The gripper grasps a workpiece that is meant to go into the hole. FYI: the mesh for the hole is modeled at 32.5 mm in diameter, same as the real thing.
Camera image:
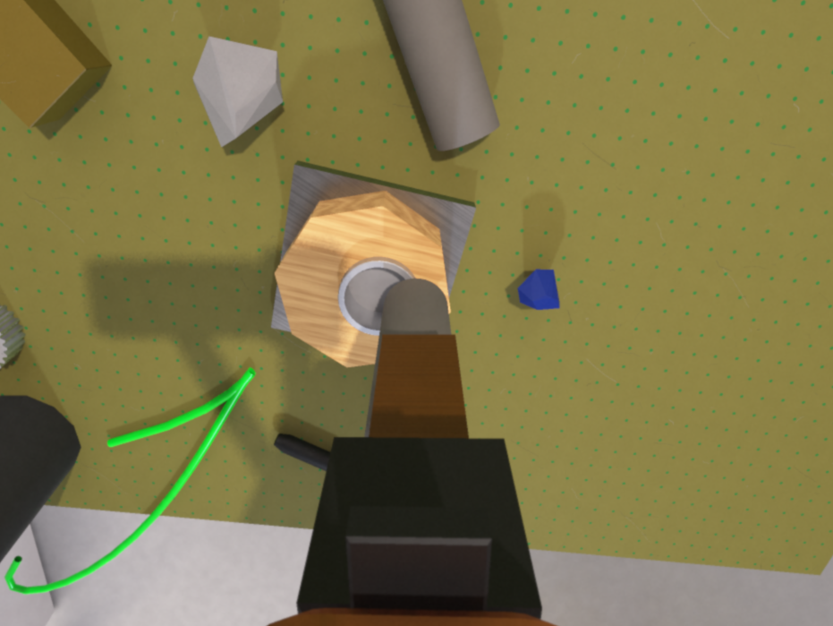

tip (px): (415, 308)
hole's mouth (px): (378, 299)
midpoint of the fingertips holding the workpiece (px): (418, 400)
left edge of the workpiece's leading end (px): (383, 306)
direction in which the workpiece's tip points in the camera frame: [0.04, -0.43, 0.90]
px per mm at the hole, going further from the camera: 1.9
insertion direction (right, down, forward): [0.03, -0.48, 0.88]
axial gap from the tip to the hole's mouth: 0.0051 m
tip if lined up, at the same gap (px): (378, 304)
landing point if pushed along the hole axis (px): (415, 304)
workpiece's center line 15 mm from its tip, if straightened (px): (415, 323)
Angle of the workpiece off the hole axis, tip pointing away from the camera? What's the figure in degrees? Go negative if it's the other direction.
3.0
